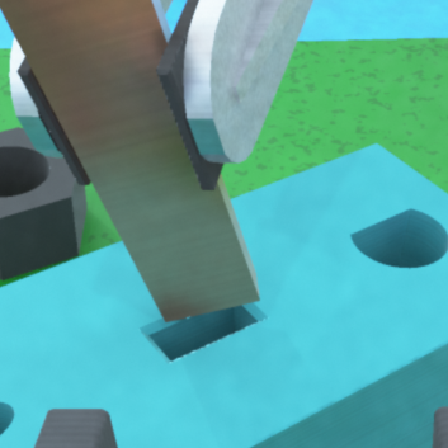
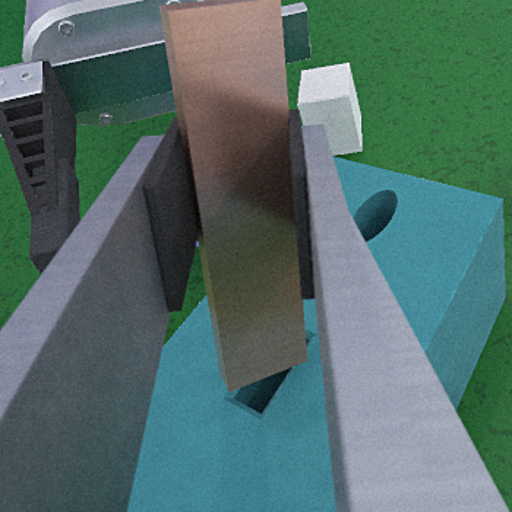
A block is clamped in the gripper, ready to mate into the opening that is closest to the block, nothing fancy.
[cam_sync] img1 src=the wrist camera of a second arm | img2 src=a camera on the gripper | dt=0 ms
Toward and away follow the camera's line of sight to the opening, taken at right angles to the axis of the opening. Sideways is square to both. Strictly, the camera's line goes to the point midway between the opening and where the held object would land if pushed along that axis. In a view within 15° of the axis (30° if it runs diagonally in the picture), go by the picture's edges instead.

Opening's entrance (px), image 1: (203, 323)
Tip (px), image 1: (211, 297)
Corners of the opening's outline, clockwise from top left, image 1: (148, 330), (234, 292), (258, 316), (170, 356)
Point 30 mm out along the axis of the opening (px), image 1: (204, 189)
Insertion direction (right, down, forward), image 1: [-0.03, 0.71, 0.71]
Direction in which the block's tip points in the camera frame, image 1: [0.24, 0.55, 0.80]
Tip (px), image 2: (263, 366)
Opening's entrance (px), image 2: (271, 365)
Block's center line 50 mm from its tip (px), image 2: (238, 157)
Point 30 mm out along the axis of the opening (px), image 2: (227, 285)
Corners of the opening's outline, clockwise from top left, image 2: (281, 324), (308, 336), (259, 411), (231, 395)
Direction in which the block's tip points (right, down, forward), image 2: [0.04, 0.90, 0.43]
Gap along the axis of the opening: 4.3 mm
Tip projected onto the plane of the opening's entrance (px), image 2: (269, 376)
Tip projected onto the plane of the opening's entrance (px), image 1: (210, 314)
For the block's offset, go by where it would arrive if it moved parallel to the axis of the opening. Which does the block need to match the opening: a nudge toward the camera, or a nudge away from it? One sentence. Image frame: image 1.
It needs a nudge toward the camera.
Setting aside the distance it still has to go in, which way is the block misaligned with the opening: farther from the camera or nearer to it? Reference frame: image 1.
Farther
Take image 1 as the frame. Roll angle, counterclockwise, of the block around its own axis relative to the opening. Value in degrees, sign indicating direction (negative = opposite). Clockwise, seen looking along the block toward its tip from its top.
-29
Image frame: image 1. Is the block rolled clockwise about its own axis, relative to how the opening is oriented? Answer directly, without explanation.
Yes
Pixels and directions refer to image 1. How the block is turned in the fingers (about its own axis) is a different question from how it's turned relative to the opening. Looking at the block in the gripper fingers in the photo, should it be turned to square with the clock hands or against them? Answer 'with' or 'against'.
with
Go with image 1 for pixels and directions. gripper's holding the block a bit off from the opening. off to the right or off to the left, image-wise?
to the right
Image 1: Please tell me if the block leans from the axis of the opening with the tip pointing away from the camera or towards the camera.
Away
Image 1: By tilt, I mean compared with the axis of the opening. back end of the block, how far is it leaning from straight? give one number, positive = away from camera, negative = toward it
-11°
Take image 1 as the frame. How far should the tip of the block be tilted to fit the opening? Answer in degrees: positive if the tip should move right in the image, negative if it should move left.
-15°
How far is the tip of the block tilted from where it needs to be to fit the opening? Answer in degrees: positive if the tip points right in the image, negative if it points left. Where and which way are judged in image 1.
+15°
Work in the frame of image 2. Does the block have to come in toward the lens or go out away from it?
out
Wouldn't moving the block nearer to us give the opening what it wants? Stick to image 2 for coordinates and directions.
No
